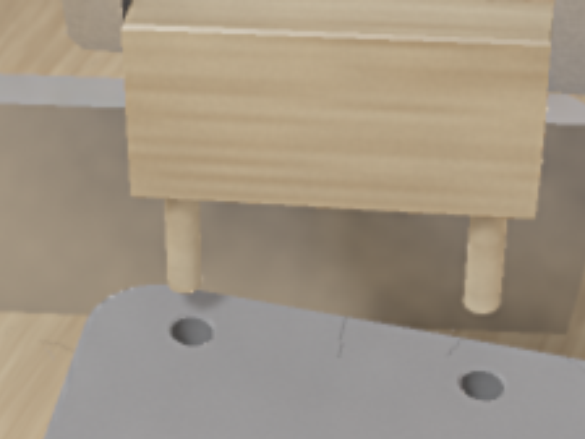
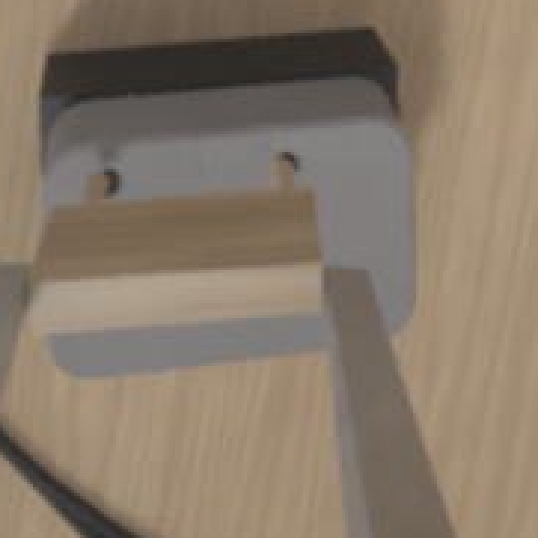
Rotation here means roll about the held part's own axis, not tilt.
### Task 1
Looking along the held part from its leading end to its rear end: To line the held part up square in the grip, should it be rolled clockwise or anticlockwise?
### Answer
anticlockwise
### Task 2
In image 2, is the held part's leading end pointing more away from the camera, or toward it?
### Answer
away
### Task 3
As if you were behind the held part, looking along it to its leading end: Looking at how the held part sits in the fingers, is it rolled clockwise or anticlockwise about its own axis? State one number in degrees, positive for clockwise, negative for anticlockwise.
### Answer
-5.1
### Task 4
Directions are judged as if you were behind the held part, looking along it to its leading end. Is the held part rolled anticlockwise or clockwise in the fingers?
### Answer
anticlockwise
